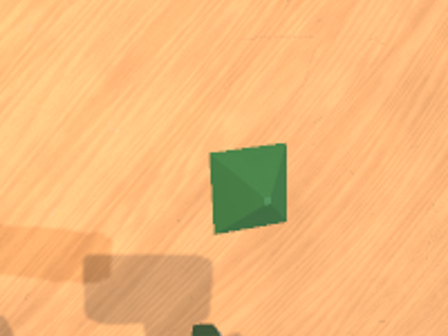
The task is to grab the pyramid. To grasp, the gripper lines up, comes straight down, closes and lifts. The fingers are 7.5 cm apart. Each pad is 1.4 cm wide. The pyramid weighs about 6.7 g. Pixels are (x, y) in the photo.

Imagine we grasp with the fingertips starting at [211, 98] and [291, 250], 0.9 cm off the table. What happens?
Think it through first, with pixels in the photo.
Way in: clear.
The fingers overlap it by 0.7 cm from their tips.
They meet a corner or a slope.
That's too steep for friction to hold.
Answer: It slips out of the fingers as they lift.
